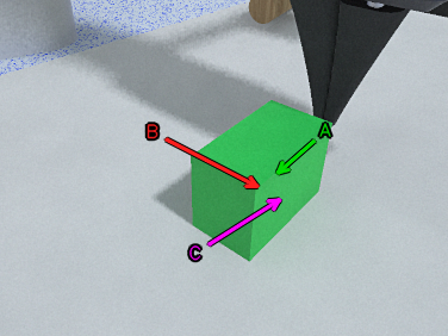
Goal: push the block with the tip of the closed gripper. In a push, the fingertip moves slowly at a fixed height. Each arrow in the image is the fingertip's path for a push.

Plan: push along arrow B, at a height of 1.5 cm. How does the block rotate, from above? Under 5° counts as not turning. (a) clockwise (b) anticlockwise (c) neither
b
